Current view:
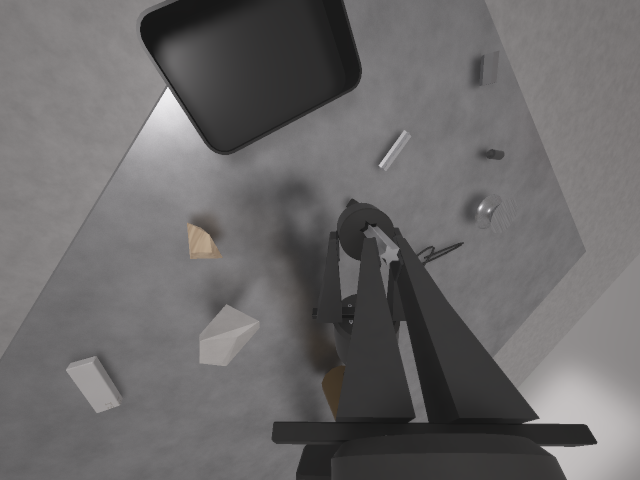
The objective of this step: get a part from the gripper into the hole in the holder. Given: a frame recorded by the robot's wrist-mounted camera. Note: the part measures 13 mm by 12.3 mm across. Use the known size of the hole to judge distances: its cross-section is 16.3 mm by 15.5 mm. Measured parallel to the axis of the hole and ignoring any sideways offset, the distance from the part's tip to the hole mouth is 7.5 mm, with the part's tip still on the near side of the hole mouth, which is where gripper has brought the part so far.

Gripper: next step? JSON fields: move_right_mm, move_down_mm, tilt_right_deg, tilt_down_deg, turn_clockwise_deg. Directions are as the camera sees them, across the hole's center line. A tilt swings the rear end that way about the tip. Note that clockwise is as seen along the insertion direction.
{"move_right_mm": -0.4, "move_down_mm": 0.0, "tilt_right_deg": 0, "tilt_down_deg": 0, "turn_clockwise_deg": 0}
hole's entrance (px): [369, 229]
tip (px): [371, 231]
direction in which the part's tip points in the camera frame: [0.00, -0.29, 0.96]
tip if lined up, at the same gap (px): [370, 231]
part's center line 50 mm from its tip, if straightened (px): [387, 252]
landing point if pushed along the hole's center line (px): [369, 229]
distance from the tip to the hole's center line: 0.4 mm
